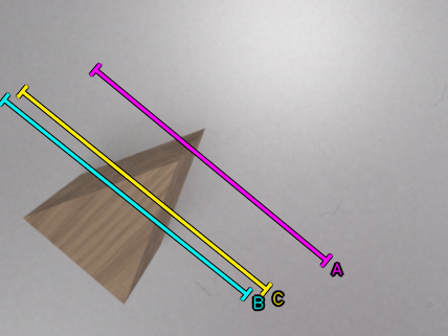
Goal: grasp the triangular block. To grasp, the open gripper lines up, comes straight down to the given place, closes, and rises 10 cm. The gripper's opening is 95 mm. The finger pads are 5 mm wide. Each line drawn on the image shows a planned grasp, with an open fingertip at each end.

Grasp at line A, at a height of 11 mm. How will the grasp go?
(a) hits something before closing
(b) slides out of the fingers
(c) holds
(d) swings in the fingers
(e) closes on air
c
